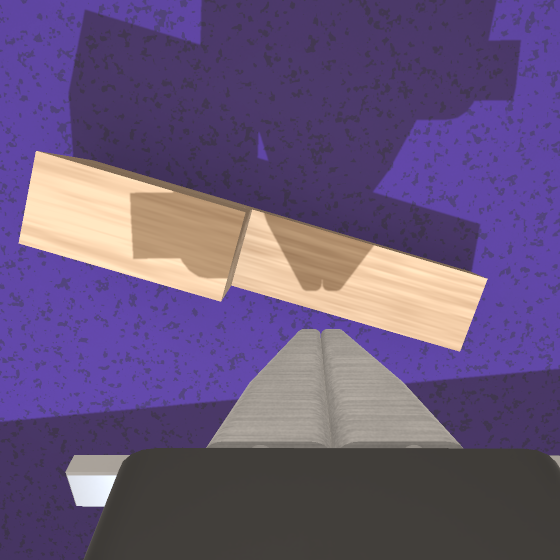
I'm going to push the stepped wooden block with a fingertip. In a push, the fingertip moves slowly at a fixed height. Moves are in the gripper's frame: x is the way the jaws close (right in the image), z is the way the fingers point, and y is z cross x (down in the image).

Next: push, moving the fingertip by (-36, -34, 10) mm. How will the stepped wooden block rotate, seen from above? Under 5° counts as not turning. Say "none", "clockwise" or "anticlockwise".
none

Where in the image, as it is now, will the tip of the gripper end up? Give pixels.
(212, 244)
